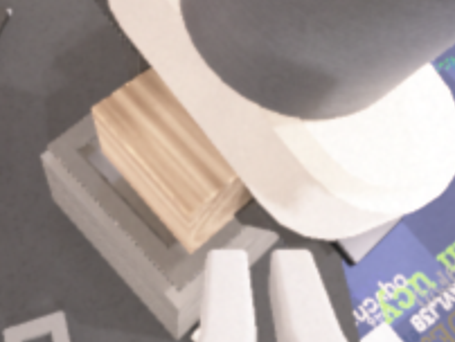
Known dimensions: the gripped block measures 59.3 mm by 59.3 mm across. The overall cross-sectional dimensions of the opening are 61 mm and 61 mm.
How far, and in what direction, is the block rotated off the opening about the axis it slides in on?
3.3 degrees clockwise
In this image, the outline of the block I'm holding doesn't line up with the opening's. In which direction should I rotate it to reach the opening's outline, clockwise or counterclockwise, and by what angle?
Counterclockwise, 3.3°.
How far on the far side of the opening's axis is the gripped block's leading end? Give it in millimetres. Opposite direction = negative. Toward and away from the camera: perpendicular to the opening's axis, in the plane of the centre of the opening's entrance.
-9.9
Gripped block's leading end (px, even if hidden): (198, 158)
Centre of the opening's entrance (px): (172, 150)
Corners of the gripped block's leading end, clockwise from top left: (105, 153), (203, 80), (292, 164), (191, 251)
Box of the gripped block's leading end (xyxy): [105, 80, 292, 251]
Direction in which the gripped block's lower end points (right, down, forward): [0.03, 0.62, 0.79]
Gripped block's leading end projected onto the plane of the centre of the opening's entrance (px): (197, 171)
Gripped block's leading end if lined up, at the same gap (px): (172, 137)
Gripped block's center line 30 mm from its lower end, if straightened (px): (200, 123)
